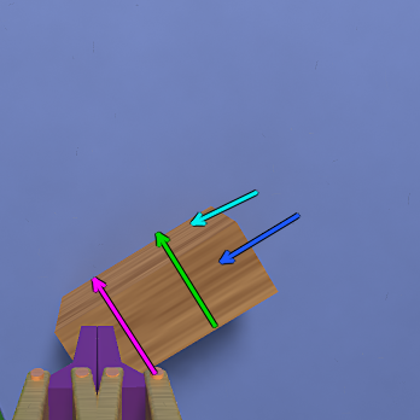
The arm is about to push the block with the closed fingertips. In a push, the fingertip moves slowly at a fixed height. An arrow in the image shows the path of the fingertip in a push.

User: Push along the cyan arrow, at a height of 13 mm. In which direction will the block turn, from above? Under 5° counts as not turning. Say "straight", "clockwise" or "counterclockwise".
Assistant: counterclockwise
